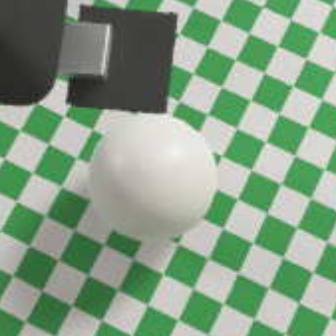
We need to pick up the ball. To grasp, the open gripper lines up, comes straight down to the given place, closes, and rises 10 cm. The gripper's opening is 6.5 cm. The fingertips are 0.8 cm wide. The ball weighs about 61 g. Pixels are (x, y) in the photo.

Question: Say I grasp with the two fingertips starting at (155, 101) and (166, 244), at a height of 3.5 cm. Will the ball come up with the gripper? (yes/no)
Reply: yes
